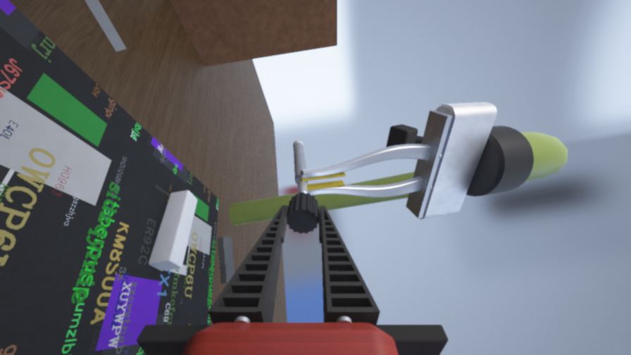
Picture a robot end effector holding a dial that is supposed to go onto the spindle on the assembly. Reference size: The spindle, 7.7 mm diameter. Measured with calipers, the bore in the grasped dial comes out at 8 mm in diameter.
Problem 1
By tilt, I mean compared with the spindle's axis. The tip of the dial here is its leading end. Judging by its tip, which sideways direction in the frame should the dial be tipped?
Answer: Left
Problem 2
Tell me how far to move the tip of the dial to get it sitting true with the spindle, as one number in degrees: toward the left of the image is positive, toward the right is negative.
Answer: 5°
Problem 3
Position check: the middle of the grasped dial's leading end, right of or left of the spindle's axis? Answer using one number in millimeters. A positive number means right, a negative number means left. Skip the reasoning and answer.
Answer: -0.2
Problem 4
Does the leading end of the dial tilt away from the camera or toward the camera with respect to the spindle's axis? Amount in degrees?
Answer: Toward, 1 degree
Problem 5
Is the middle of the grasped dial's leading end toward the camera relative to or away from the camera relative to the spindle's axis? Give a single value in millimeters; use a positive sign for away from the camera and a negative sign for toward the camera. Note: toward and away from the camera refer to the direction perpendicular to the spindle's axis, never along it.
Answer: -5.8
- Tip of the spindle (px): (303, 195)
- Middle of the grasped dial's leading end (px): (303, 204)
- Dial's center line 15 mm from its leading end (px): (302, 218)
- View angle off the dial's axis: 37 degrees
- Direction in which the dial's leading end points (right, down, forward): [-0.01, -0.51, 0.86]
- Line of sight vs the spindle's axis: 33 degrees
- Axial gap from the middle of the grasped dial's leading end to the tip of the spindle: 20.6 mm
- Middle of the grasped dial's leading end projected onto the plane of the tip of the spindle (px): (302, 189)
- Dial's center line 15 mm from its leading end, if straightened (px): (305, 217)
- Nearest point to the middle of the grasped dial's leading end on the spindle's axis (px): (304, 211)
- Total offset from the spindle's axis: 5.8 mm
